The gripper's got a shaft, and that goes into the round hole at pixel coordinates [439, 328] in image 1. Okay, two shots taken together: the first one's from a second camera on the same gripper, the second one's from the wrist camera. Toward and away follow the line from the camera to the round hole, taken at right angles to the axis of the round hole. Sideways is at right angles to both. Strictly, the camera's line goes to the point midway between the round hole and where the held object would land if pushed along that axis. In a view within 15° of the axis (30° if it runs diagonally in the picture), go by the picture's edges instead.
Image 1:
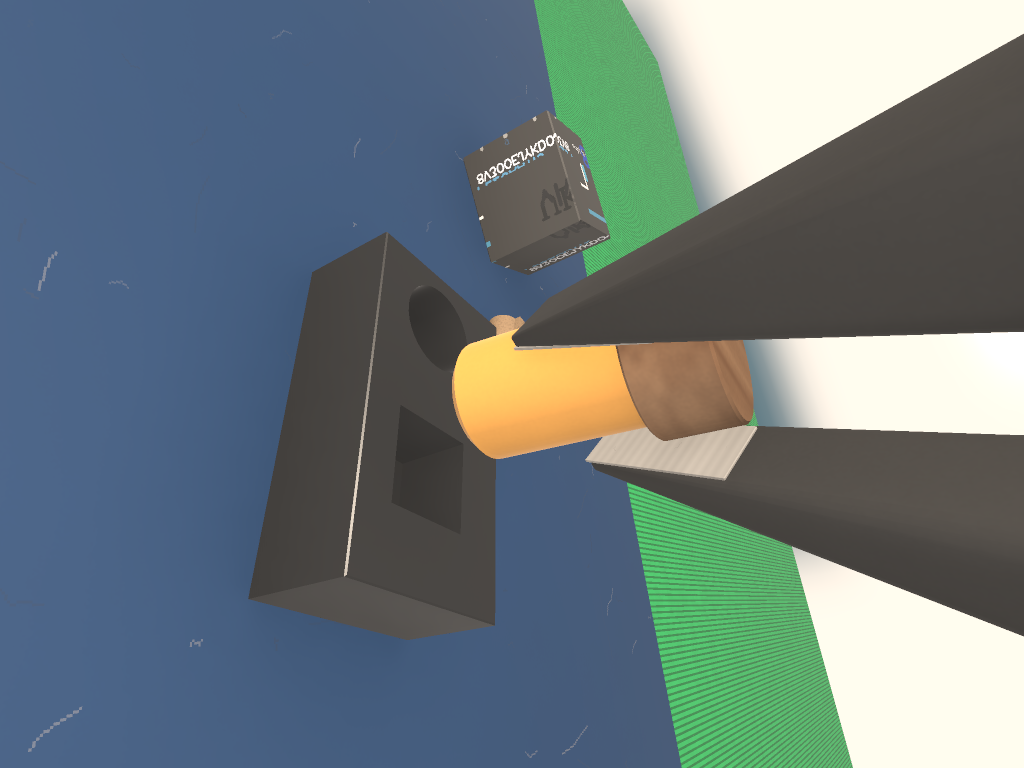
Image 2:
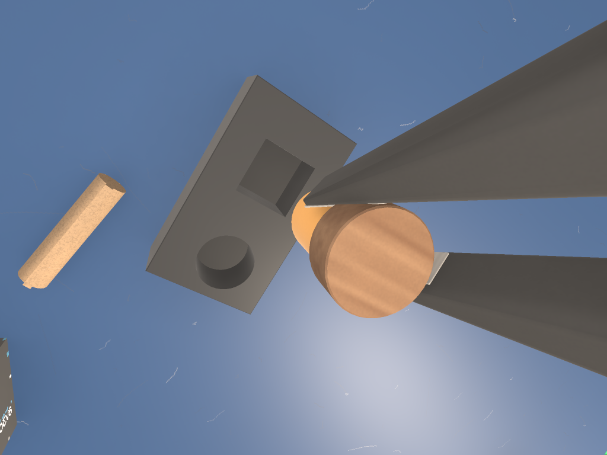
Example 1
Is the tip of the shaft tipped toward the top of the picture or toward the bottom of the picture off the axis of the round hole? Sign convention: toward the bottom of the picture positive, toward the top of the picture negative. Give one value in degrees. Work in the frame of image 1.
-4
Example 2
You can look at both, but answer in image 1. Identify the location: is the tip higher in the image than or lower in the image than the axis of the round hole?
lower
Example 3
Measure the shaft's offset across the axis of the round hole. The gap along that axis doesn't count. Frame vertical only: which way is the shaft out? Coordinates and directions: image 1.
Toward the bottom
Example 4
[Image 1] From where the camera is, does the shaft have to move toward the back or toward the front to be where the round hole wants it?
back
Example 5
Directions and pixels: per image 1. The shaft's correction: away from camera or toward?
Away from the camera.
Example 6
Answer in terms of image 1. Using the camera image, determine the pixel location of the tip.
(480, 402)
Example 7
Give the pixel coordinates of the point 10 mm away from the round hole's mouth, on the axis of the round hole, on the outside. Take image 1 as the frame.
(468, 315)
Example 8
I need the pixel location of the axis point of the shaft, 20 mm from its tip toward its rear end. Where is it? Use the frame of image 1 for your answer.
(566, 379)
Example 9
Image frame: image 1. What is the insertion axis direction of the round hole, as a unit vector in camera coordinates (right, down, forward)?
[-0.83, 0.30, 0.46]
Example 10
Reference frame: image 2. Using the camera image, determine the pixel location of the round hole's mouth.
(225, 262)
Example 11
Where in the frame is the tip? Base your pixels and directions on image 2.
(321, 219)
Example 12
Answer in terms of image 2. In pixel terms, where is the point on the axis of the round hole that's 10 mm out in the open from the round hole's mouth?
(227, 272)
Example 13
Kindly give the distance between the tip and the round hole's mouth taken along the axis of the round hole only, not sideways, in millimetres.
26.3
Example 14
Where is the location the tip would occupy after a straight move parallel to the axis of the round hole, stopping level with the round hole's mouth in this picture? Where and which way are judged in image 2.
(303, 201)
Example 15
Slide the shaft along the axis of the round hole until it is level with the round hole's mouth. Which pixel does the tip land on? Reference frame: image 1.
(386, 436)
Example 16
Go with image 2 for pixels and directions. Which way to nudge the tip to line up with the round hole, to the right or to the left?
left
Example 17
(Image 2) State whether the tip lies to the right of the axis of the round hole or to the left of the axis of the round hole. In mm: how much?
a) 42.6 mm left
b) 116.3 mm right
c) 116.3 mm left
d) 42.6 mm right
d
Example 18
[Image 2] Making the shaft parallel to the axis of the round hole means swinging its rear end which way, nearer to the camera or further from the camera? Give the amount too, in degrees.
4° further
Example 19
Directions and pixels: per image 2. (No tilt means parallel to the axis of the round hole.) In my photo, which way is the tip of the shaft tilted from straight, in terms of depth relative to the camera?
Away from the camera
